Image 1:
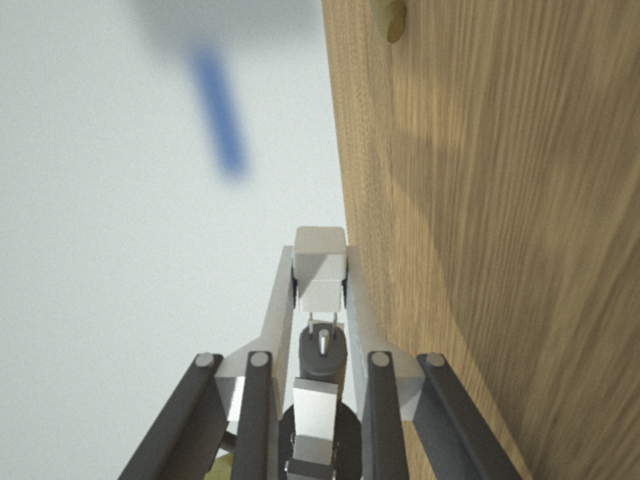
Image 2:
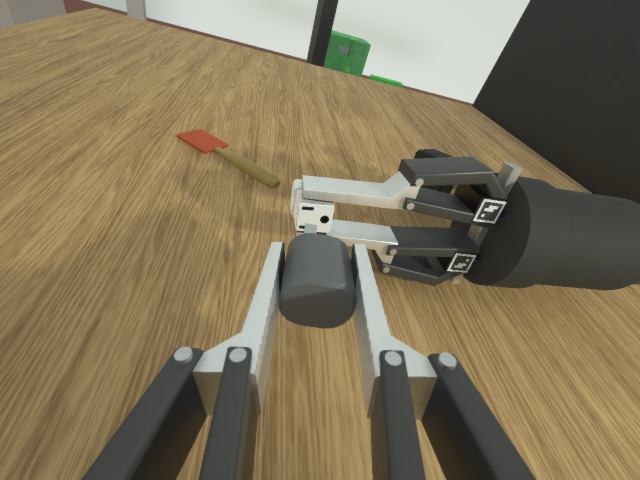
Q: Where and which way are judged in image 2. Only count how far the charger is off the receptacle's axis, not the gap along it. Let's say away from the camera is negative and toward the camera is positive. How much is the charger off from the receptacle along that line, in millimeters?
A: -2 mm
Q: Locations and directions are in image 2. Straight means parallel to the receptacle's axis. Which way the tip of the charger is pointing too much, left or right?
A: It points too much to the right.
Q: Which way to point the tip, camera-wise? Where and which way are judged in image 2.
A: Toward the camera.
